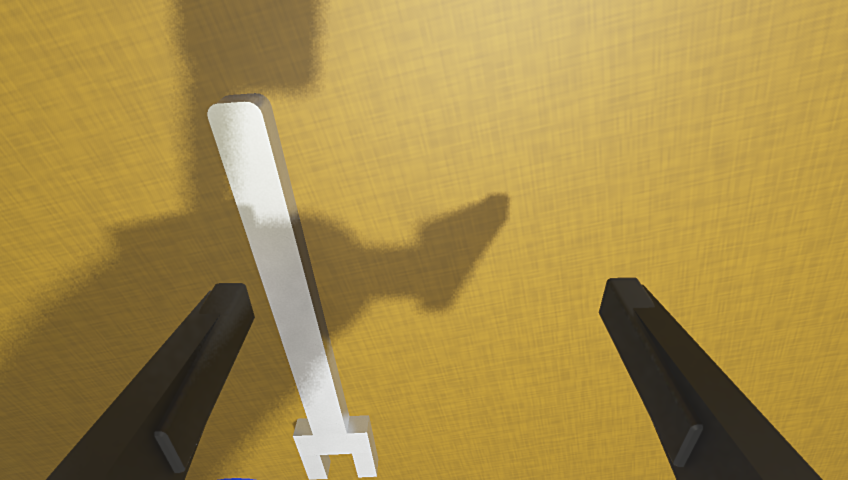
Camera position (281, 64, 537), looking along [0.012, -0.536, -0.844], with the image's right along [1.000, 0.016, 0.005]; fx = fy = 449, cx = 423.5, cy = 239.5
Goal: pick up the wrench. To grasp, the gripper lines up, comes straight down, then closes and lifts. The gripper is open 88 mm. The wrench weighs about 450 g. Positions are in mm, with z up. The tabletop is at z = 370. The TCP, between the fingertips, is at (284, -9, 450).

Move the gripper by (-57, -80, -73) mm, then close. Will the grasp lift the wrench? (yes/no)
yes
